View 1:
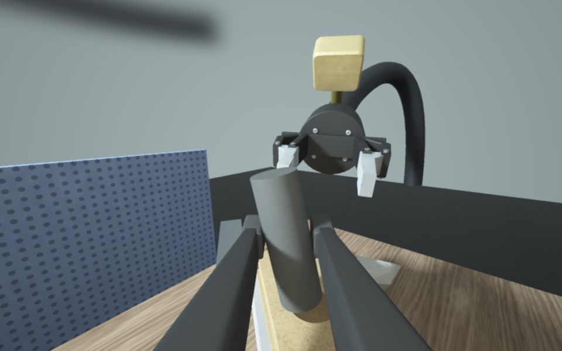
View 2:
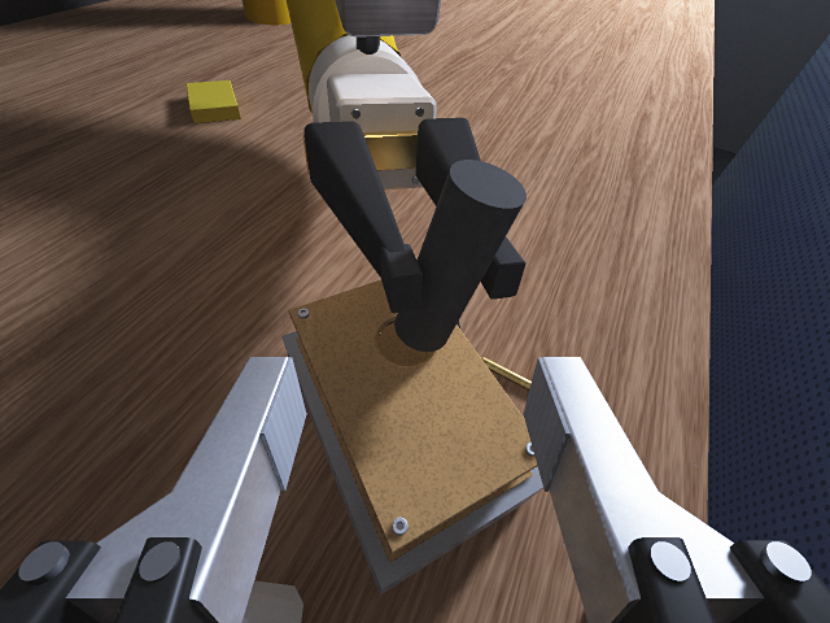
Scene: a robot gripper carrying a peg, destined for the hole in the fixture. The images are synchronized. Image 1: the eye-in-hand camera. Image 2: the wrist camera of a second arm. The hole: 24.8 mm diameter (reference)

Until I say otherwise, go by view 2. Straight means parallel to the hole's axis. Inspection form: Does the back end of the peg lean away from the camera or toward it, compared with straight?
The back end leans 3° away from the camera.

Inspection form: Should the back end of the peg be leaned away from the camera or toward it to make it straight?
The back end should be leaned 3° toward the camera.

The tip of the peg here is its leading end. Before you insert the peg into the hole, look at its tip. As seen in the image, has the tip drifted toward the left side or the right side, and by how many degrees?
The left side, 10 degrees

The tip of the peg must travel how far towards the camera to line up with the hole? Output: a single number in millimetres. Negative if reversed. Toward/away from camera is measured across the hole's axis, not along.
+3.3

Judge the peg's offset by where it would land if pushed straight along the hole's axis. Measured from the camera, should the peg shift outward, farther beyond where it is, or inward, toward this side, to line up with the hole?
Inward
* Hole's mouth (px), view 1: (312, 302)
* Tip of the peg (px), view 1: (300, 295)
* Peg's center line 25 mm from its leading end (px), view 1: (292, 255)
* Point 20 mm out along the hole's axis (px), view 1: (312, 271)
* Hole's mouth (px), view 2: (406, 340)
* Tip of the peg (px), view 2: (421, 328)
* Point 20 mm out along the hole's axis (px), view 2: (409, 311)
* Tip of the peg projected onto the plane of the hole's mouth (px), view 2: (420, 336)
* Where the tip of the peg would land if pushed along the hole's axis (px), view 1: (300, 303)
